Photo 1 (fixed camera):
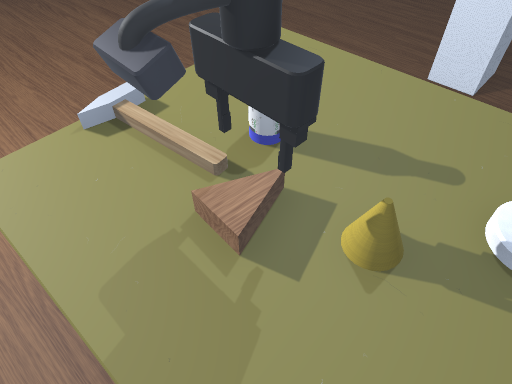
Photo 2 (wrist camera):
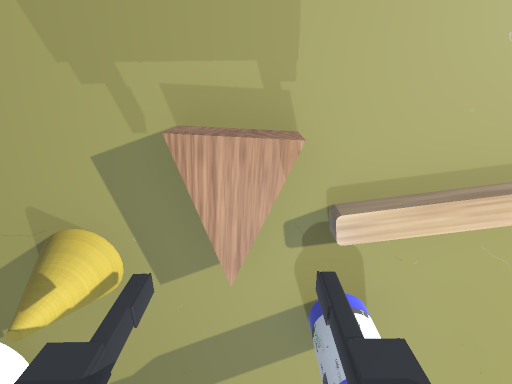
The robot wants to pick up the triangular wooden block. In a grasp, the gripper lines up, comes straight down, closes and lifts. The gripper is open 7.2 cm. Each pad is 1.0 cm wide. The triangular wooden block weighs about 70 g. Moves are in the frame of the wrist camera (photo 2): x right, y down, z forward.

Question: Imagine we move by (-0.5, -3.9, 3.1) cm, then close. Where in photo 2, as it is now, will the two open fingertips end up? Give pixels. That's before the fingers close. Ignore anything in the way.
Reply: (163, 194) and (294, 192)

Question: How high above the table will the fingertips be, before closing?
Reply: 3.6 cm

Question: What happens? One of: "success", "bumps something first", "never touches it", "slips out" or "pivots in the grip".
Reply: never touches it

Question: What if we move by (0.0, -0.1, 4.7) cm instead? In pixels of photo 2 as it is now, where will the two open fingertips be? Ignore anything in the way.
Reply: (181, 256) and (299, 254)

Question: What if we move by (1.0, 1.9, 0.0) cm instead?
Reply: (175, 324) and (338, 322)

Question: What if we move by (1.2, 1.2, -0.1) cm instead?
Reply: (180, 311) and (345, 309)

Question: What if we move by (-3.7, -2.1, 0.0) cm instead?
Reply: (69, 235) and (232, 233)

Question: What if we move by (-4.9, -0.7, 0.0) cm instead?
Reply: (43, 267) and (206, 265)

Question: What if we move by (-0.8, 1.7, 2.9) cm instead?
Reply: (157, 295) and (290, 294)

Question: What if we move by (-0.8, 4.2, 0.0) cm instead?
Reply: (135, 377) and (298, 375)
